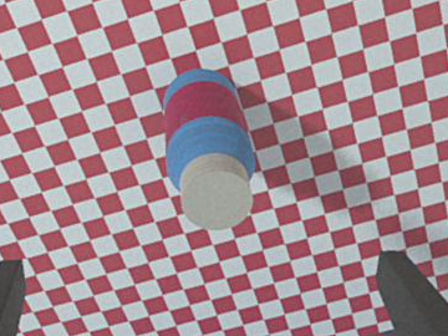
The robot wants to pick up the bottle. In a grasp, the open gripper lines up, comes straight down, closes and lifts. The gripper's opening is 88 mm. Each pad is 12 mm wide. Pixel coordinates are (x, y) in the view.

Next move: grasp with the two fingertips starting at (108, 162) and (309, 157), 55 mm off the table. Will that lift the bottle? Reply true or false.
true
